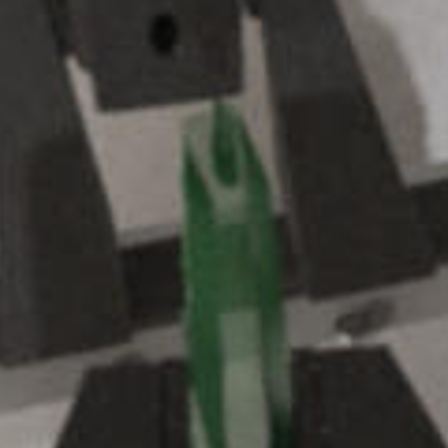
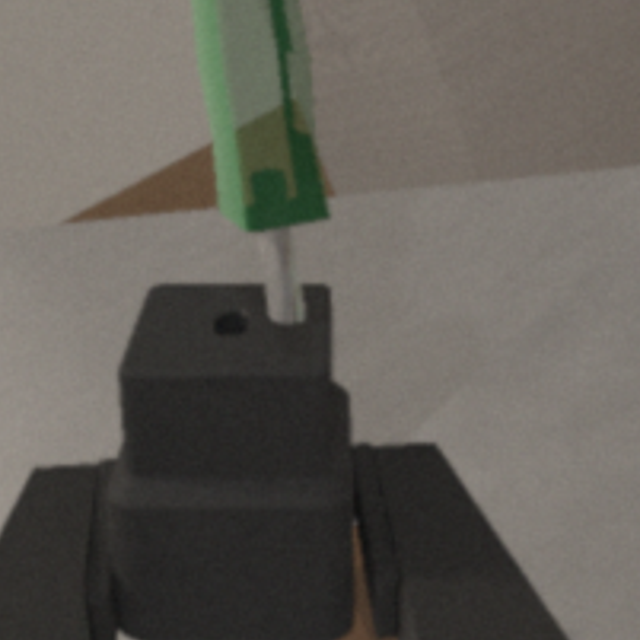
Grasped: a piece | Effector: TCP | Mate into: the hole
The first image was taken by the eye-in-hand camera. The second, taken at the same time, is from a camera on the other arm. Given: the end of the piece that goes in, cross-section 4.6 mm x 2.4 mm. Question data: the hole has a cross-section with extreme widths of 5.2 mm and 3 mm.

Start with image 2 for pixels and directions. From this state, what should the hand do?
Tilt the piece's back end 6.2° right and 7.3° to the near side, pivoting on its tip. Turn it 17.3° clockwise, as seen from its back end. Shift the piece 4.2 mm left and 8.6 mm to the far side. Then guide it straight in.
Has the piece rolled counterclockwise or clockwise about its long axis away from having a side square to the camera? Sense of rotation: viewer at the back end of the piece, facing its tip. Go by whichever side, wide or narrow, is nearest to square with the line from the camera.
Counterclockwise
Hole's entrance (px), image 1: (165, 35)
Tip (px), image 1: (222, 117)
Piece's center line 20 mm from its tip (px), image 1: (230, 222)
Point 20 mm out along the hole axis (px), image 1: (193, 149)
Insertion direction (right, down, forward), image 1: [-0.18, -0.54, 0.82]
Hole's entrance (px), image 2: (232, 322)
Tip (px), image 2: (287, 316)
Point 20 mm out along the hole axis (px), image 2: (222, 77)
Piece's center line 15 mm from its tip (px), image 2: (258, 112)
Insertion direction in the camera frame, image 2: [0.03, 0.96, 0.29]
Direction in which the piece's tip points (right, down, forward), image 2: [0.14, 0.98, 0.16]
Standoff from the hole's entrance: 4.0 mm
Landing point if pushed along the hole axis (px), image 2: (288, 366)
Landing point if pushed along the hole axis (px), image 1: (216, 96)
